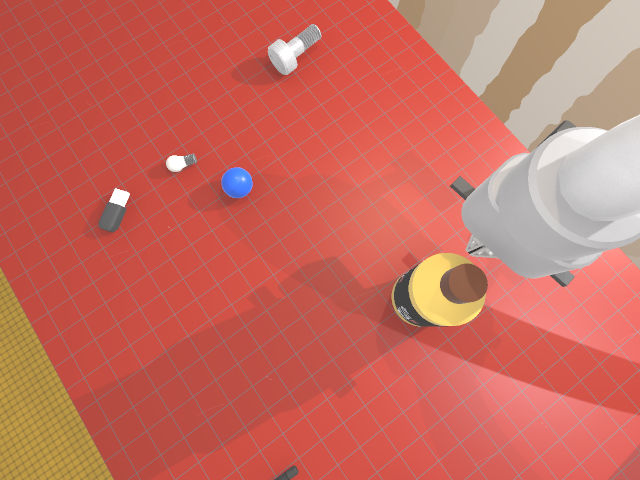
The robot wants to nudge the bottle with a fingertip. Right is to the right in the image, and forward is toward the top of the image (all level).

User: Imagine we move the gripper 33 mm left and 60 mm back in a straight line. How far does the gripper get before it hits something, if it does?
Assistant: About 25 mm
